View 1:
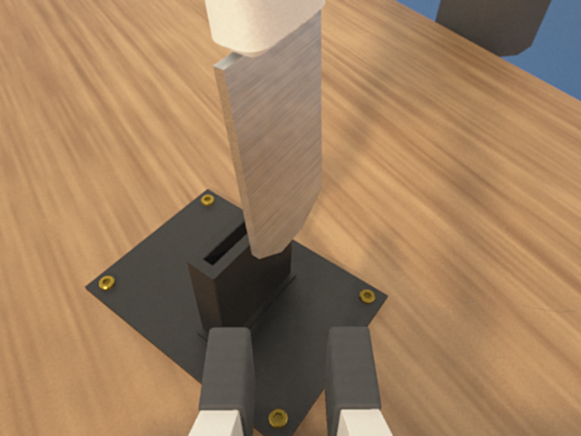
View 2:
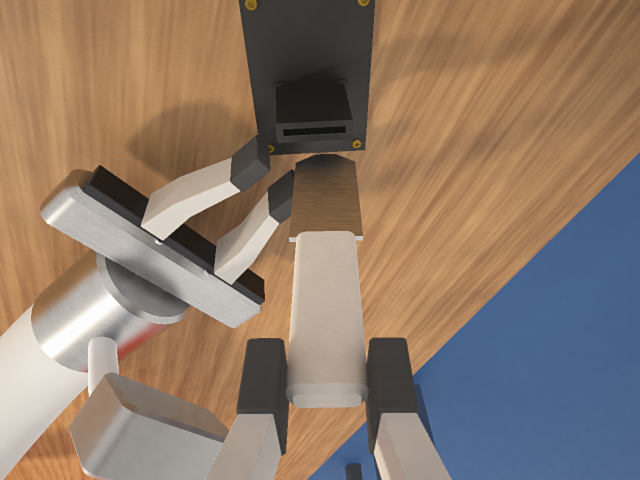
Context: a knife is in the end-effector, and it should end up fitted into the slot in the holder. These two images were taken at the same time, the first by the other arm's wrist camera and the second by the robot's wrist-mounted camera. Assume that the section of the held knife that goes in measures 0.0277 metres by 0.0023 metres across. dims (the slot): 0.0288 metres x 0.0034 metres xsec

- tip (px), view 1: (290, 238)
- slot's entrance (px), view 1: (243, 228)
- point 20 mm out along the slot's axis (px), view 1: (239, 175)
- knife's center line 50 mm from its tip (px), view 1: (276, 78)
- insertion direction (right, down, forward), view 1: [-0.02, 0.67, 0.74]
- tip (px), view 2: (325, 155)
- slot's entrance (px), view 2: (314, 131)
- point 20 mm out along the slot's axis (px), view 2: (317, 156)
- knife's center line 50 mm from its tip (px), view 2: (325, 222)
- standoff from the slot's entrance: 1 mm
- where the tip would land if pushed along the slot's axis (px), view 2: (325, 154)
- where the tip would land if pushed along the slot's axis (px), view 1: (290, 240)

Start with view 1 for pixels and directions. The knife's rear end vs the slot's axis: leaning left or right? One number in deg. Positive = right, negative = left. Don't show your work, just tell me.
-4.9

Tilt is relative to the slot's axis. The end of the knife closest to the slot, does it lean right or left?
It leans right.

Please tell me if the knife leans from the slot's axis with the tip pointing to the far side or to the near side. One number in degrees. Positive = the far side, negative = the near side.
+1.6

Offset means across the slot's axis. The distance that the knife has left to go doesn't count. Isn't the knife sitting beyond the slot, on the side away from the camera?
No

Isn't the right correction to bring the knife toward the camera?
No

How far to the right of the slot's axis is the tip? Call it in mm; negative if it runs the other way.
+13

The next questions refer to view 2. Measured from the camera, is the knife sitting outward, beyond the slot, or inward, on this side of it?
Outward
